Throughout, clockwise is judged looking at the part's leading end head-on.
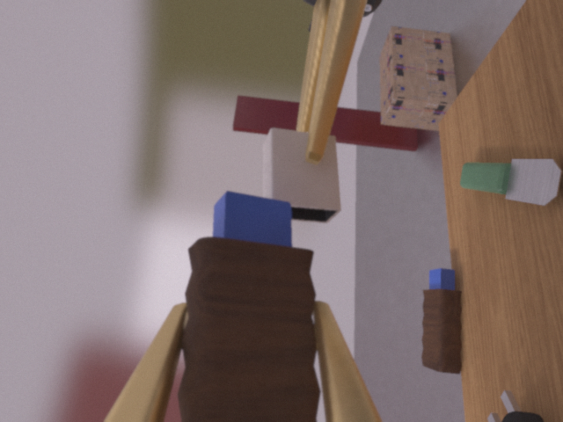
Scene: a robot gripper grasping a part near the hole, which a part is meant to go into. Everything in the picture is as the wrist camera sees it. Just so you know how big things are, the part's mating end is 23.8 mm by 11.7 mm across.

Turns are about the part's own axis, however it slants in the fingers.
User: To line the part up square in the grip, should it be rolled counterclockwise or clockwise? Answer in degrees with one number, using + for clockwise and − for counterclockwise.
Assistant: +26
